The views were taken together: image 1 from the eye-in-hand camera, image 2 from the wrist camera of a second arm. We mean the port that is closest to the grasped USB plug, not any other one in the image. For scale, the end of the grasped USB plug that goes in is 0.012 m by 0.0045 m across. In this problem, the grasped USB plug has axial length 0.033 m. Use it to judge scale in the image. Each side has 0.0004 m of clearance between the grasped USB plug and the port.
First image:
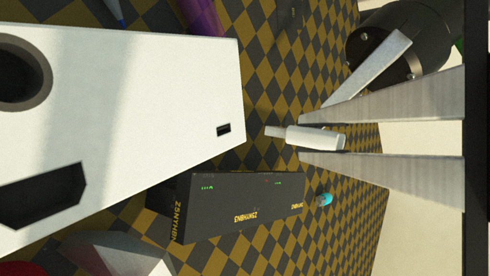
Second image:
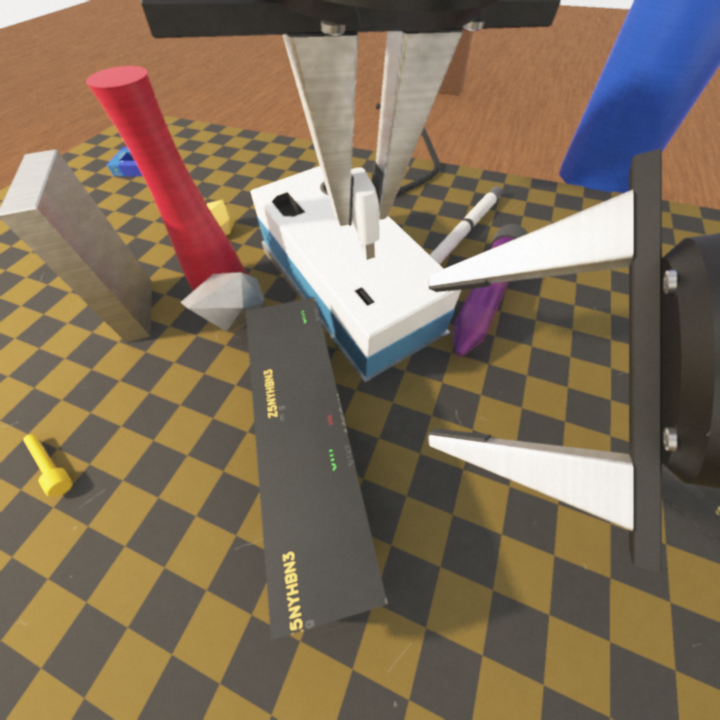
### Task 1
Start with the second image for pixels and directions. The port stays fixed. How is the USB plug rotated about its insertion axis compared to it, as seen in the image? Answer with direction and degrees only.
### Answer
clockwise 14 degrees
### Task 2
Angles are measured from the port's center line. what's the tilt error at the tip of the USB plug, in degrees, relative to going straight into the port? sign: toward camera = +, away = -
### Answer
-3°
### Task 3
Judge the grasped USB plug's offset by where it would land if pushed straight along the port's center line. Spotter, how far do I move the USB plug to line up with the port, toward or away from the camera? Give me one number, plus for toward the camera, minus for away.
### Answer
+1.4 mm
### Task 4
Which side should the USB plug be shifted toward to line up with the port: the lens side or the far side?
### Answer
the lens side
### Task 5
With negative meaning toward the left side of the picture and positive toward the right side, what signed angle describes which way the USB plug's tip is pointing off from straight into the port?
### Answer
+5°
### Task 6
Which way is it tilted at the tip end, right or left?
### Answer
right
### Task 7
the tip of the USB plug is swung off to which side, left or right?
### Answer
right
